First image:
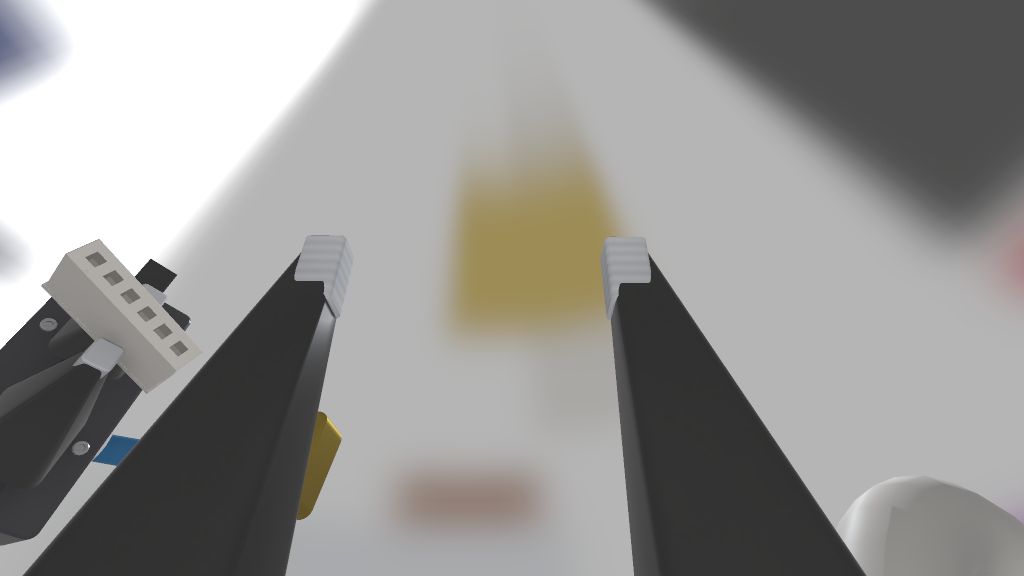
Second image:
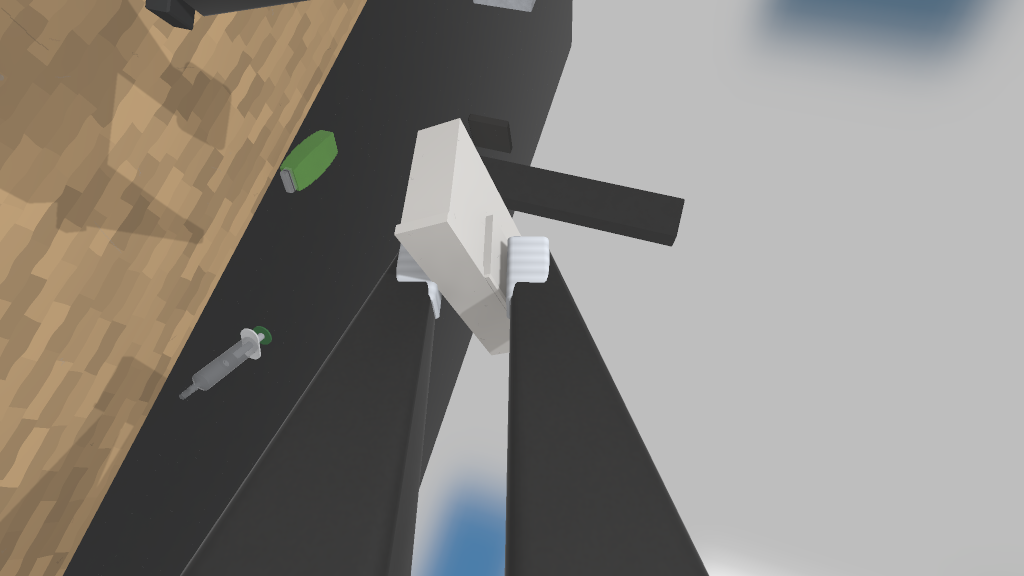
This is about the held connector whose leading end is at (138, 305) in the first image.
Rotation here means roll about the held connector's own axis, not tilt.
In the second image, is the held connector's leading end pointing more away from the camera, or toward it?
Away

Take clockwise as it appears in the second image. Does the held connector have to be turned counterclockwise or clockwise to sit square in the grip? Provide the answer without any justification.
Clockwise

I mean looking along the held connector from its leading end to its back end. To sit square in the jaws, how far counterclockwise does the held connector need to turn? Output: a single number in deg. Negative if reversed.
20
